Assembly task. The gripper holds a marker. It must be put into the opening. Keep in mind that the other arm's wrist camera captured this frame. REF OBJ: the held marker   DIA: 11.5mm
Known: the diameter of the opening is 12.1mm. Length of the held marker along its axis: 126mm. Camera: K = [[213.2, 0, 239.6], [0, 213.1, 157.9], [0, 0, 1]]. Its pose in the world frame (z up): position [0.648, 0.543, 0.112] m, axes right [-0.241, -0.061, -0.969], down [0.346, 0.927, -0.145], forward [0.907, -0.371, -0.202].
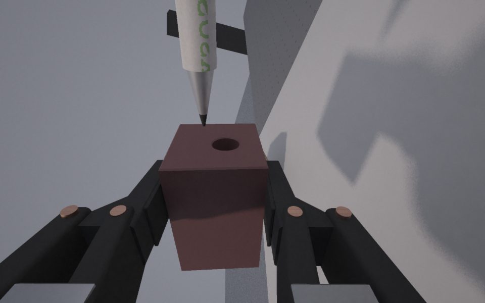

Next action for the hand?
Tilt the marker's rear end 7 degrees further from the camera, pivoting on its leading end. Move the marker 8.8 mm to the right and 1.6 mm further from the camera. Then slide it straight in.

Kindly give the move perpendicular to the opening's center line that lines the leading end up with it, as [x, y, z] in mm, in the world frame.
[-0.4, -2.6, -8.5]

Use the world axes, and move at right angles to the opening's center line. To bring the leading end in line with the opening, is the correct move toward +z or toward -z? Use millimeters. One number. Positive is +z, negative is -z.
-8.5

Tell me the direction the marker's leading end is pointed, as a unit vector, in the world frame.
[0.84, 0.50, -0.19]

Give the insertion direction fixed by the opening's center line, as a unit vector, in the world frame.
[0.78, 0.59, -0.22]
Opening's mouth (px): (225, 143)
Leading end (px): (203, 125)
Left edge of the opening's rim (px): (212, 144)
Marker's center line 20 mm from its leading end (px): (200, 75)
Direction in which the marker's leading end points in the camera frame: [-0.05, 0.79, 0.62]
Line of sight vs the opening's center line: 62 degrees
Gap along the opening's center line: 9.5 mm
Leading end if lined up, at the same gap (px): (225, 123)
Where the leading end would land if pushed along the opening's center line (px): (205, 146)
